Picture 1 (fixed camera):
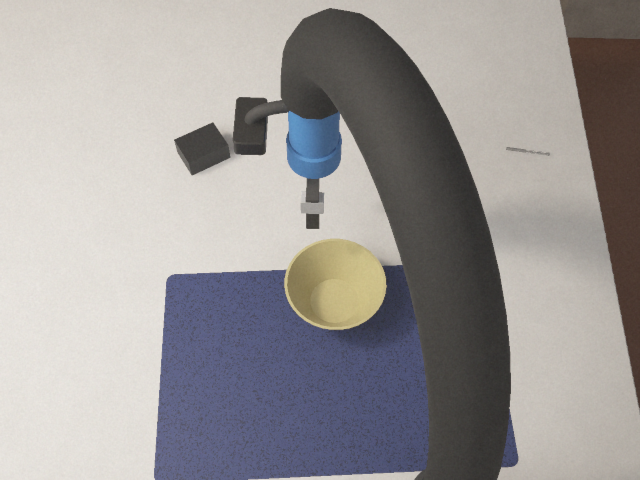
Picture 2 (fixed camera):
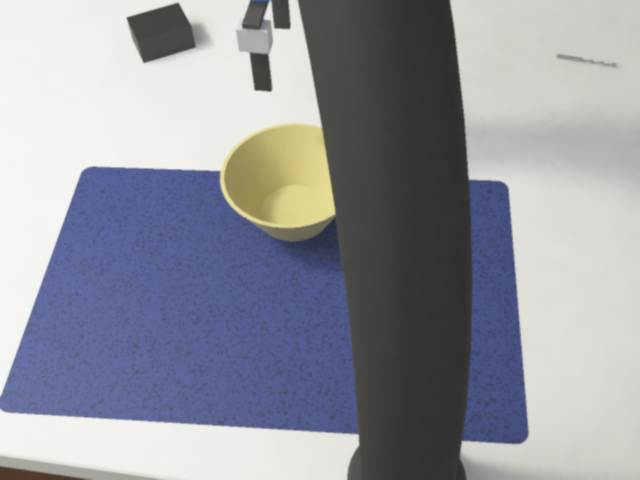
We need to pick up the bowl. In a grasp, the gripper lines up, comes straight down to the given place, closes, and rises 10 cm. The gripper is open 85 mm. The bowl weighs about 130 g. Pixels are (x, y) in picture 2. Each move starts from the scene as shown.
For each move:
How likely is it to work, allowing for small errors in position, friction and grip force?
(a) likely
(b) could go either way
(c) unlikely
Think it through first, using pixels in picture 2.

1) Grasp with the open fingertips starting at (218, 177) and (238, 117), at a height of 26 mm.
Way in: clear.
Between the pads: nothing. They close 4 mm to the side of it.
Answer: c

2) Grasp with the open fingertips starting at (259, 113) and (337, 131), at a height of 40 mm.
Way in: clear.
Between the pads: nothing. They close 9 mm to the side of it.
Answer: c
